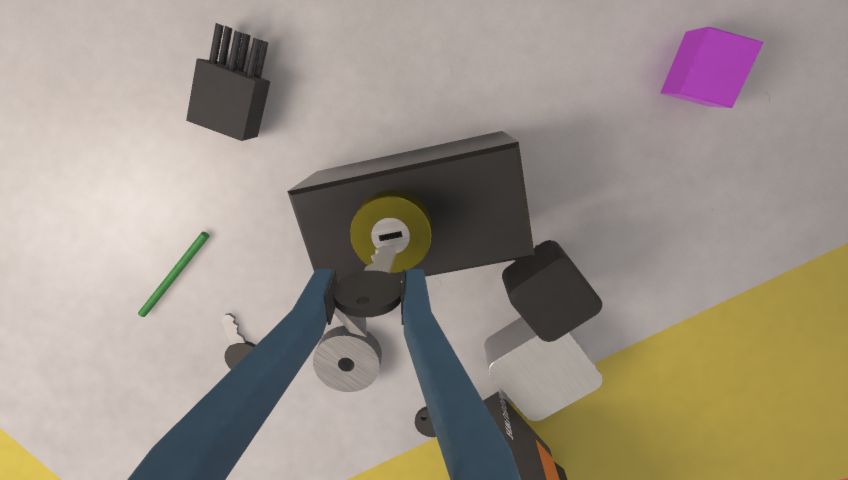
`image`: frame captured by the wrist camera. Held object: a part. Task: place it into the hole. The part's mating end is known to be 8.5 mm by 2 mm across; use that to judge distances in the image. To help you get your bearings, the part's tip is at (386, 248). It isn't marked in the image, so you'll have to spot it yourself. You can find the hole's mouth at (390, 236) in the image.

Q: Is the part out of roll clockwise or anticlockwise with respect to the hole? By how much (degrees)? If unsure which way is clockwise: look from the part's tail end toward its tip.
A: clockwise, 13°
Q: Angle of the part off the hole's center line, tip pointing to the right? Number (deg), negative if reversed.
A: 2
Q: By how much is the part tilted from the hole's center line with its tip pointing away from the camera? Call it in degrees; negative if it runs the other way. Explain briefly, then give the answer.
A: Tip at (386, 248)
30 mm back along its center line: (367, 294)
If it were straight, that would be at (375, 282)
The difference has a component of 13.8 px further from the camera
At about 2.9 px/mm, that's 13.8 / 2.9 = 4.8 mm
Its tail end leans asin(4.8 / 30) = 9° that way, so its tip points nearer to the camera
So: -9
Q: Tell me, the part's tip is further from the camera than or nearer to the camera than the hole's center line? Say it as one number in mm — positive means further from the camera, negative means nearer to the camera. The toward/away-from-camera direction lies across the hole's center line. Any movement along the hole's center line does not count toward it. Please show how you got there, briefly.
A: Tip at (386, 248), hole at (390, 236)
Gap along the axis ≈ 2.2 mm
Pushed straight in, it lands at (386, 246)
Its miss has a component of 10.5 px further from the camera
Scale that way ≈ 2.48 px/mm
Offset = 10.5 / 2.48 = 4.2 mm
So: 4.2
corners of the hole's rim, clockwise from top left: (378, 235), (401, 230), (402, 236), (379, 241)
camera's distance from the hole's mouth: 15.9 cm
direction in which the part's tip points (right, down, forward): [0.11, -0.46, 0.88]
